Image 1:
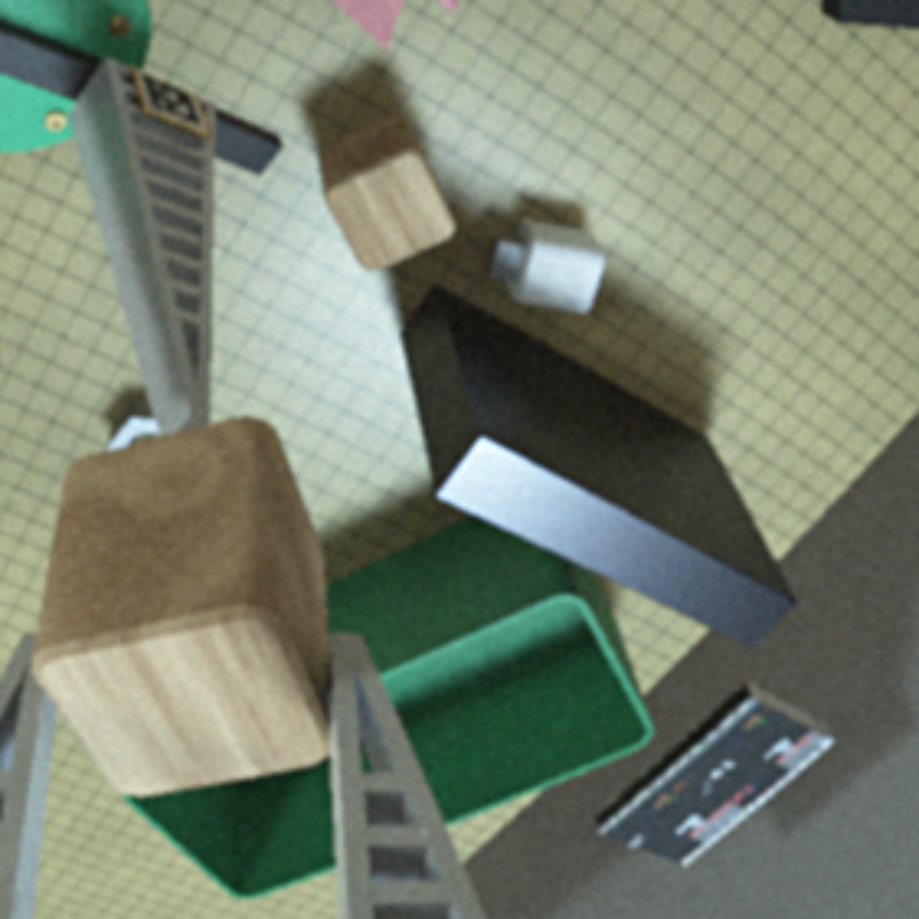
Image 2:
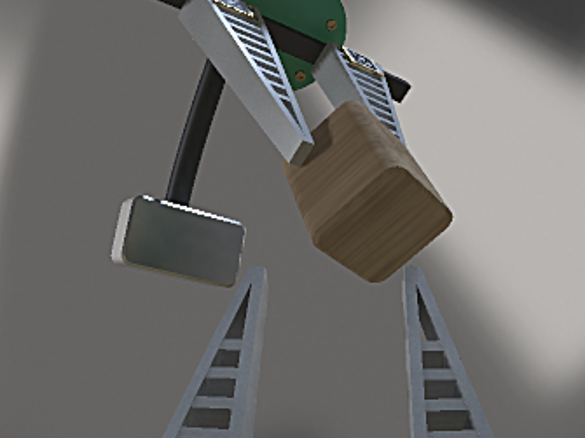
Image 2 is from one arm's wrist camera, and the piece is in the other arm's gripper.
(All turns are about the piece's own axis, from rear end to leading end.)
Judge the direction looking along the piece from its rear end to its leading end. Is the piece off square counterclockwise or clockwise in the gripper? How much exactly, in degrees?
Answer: counterclockwise, 18 degrees

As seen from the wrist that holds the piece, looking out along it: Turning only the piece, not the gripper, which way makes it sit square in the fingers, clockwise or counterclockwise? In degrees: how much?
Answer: clockwise, 18 degrees

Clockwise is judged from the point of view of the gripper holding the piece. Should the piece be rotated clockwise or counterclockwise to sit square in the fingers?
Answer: clockwise
